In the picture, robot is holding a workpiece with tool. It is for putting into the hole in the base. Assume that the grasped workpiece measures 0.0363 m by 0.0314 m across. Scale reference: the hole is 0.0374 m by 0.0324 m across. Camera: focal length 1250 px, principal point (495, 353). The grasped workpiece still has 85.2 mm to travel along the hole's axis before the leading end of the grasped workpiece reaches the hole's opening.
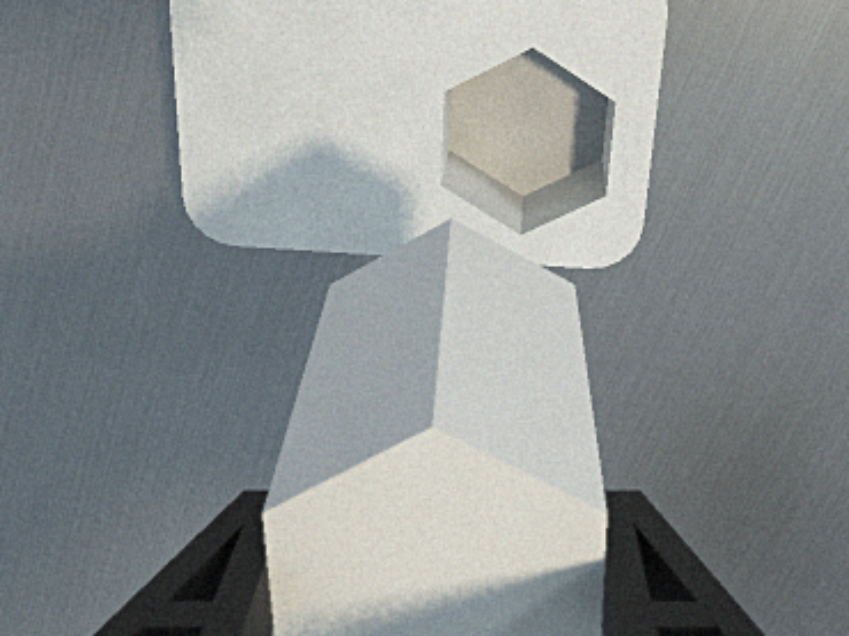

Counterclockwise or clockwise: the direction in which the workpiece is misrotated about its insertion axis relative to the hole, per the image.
counterclockwise

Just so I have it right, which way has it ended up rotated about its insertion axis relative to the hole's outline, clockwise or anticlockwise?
Anticlockwise

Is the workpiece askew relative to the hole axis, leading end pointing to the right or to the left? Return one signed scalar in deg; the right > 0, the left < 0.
-2.1
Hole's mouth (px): (526, 144)
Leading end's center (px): (453, 348)
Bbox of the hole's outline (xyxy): [441, 53, 614, 230]
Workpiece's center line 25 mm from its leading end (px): (446, 445)
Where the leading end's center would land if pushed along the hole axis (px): (484, 143)
